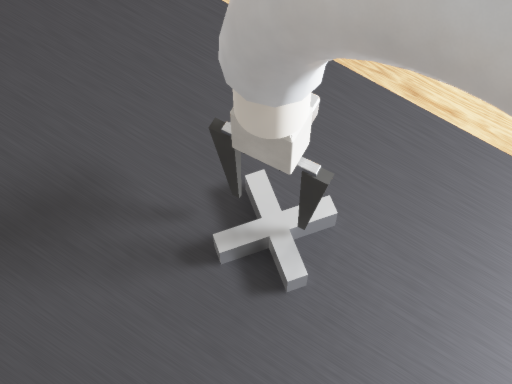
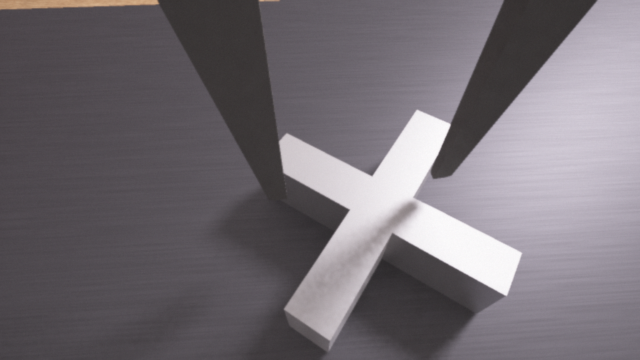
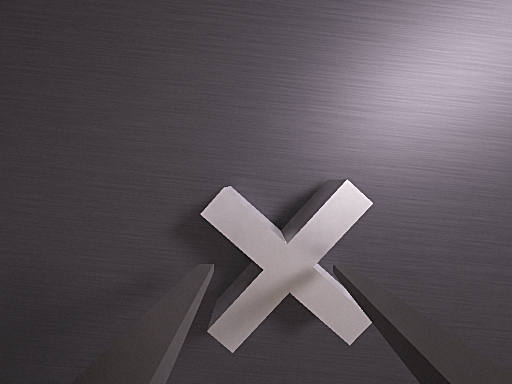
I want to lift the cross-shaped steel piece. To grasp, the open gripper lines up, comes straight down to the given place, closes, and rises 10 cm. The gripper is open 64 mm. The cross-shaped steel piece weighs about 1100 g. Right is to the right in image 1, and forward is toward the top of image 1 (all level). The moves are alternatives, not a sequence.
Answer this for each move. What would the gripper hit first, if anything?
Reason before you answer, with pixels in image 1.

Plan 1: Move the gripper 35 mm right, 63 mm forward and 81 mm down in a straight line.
Path of the gripper's tip: (269, 210) to (299, 189)
Height above the table: 41 mm to -40 mm
After 15 mm, a finger hits the cross-shaped steel piece at (307, 223).
Answer: The cross-shaped steel piece

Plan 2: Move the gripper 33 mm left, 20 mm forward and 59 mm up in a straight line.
Path of the gripper's tip: (269, 210) to (233, 164)
Height above the table: 41 mm to 100 mm
Nothing is in the way.
Answer: Nothing
